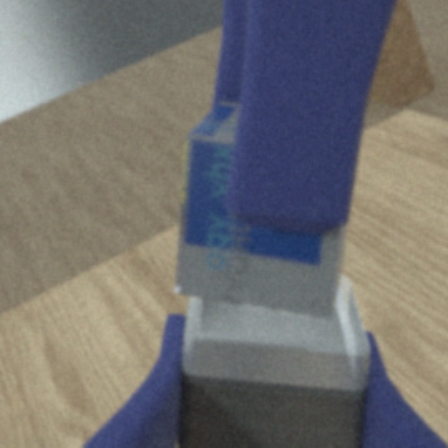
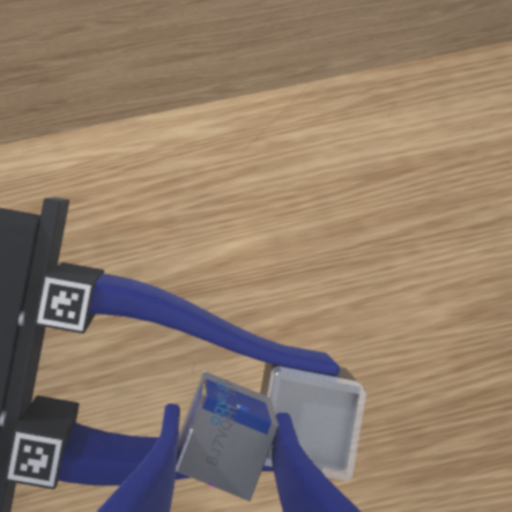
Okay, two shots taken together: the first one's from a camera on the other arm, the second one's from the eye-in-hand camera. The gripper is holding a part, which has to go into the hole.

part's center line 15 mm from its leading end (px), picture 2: (225, 437)
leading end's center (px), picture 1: (264, 275)
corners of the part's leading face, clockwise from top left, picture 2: (203, 370), (270, 397), (244, 464), (177, 437)
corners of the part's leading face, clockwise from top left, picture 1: (209, 236), (344, 258), (332, 322), (174, 294)
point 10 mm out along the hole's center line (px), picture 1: (278, 249)
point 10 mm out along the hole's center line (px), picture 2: (319, 438)
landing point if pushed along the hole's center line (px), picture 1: (255, 397)
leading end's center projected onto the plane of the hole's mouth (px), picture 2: (221, 396)
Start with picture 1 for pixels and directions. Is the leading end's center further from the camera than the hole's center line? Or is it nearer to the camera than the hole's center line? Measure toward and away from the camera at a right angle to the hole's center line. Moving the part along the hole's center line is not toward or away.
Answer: nearer
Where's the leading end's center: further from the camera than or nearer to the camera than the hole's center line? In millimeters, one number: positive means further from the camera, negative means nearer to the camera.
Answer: -32
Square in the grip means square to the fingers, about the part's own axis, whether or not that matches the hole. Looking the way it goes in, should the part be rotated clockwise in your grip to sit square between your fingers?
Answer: No
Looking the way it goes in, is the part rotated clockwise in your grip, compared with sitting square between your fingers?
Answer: Yes
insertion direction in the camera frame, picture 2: [0.03, 0.04, 1.00]
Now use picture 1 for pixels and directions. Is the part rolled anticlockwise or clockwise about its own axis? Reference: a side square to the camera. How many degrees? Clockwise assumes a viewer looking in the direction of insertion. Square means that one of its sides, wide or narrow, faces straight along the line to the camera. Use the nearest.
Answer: 8 degrees clockwise
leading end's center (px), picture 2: (223, 417)
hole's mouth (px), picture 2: (313, 426)
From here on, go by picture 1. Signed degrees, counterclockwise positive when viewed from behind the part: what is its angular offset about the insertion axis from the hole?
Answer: -11
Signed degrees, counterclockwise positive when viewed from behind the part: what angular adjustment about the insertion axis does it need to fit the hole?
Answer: +11
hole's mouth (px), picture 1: (274, 302)
